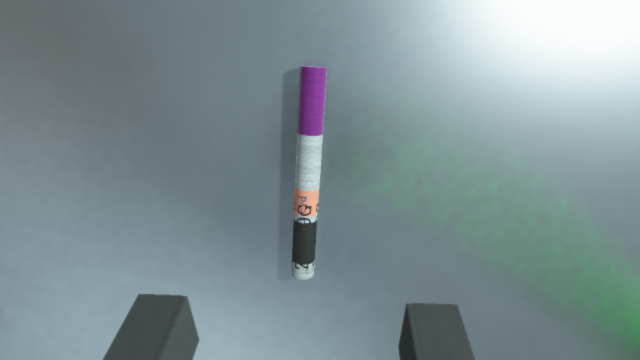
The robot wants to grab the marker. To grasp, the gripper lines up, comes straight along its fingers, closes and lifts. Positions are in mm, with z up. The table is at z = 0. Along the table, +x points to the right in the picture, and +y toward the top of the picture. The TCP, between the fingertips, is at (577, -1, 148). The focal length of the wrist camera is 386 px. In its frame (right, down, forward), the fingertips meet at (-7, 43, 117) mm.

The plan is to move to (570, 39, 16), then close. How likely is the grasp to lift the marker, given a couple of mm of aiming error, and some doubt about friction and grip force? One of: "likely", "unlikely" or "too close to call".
too close to call

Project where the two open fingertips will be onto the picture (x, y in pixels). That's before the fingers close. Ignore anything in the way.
(253, 118) and (359, 120)

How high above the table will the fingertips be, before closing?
16 mm

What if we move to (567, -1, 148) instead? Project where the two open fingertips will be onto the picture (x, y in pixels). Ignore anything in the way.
(161, 317) and (367, 324)

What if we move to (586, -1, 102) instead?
(255, 247) and (407, 251)
